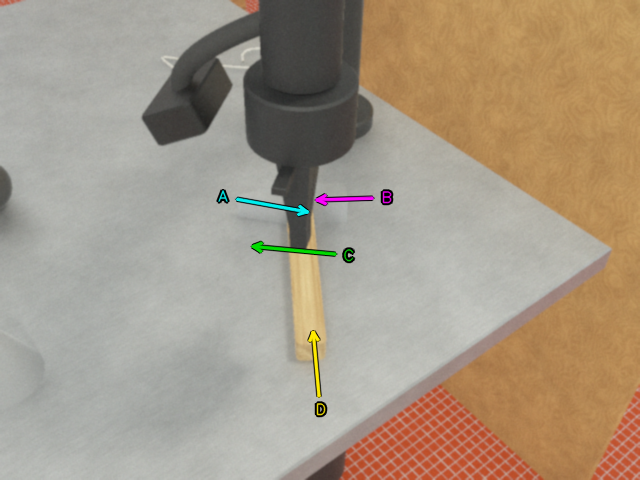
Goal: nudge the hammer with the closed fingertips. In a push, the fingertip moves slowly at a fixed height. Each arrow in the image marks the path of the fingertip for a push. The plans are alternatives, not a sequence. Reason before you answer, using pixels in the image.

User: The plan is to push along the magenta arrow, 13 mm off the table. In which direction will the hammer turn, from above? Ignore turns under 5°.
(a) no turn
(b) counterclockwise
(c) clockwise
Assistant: Center of mass: (302, 210)
Path: (372, 198) to (317, 199)
Looking along the push, its line passes 17 mm right of the center of mass.
Pushing on the right turns it counterclockwise.
Answer: b

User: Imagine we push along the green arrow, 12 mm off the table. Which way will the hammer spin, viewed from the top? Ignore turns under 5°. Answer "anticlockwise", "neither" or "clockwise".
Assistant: Center of mass: (302, 210)
Path: (334, 254) to (253, 246)
Looking along the push, its line passes 58 mm left of the center of mass.
Pushing on the left turns it clockwise.
Answer: clockwise
